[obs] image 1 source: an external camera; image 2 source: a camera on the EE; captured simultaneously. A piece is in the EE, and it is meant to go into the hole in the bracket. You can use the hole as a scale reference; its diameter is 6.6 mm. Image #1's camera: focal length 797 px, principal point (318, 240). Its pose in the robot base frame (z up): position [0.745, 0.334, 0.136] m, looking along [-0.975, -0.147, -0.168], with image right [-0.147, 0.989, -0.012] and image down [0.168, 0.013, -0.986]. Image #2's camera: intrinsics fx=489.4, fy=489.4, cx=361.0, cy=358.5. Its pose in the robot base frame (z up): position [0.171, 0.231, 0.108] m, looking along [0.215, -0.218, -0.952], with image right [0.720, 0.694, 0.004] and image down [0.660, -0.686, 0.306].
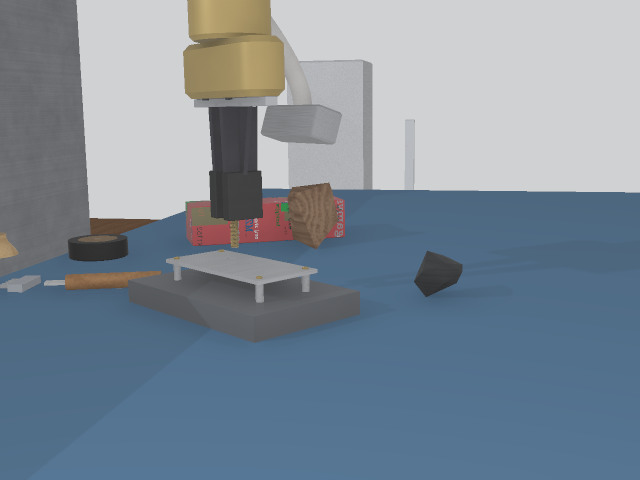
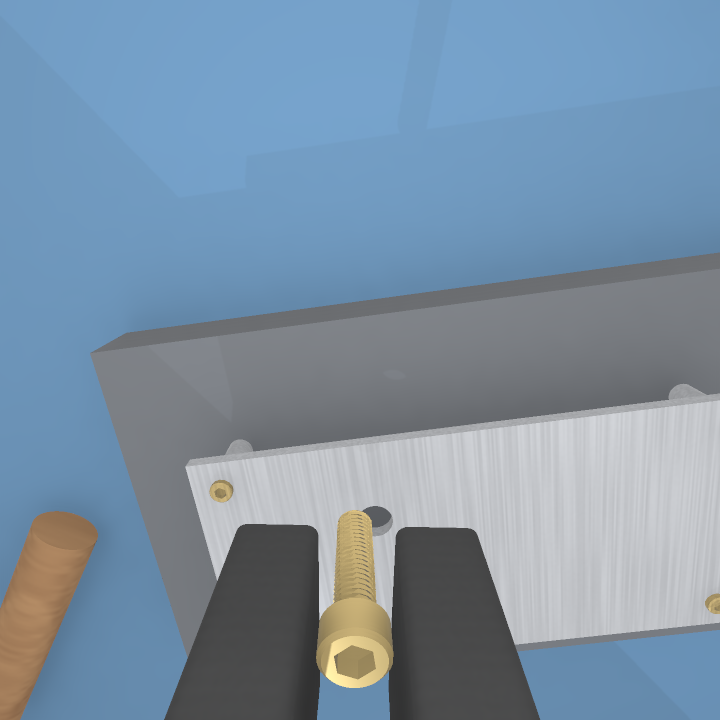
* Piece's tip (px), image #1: (234, 246)

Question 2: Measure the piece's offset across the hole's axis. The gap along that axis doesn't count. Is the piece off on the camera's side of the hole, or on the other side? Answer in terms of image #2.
the camera's side

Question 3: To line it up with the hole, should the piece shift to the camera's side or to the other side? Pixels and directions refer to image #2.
the other side
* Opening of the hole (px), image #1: (232, 258)
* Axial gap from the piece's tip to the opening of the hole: 7 mm

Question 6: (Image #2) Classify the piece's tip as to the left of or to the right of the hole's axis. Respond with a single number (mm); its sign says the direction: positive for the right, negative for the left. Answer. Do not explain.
-4
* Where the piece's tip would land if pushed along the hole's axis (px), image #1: (235, 256)
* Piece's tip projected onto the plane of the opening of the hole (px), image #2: (355, 499)

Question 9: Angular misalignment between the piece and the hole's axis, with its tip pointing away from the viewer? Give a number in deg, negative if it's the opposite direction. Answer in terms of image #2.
0

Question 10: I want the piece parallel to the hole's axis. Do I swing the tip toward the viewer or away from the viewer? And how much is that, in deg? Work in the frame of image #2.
0°
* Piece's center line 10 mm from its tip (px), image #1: (234, 233)
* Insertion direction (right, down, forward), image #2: [0.00, -0.31, 0.95]

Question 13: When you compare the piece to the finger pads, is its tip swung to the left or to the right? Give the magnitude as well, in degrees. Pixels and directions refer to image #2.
1° left

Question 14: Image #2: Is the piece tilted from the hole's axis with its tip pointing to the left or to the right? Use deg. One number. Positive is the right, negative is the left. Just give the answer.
-1
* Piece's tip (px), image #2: (354, 524)
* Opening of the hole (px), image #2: (375, 521)
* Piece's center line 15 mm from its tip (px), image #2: (354, 590)
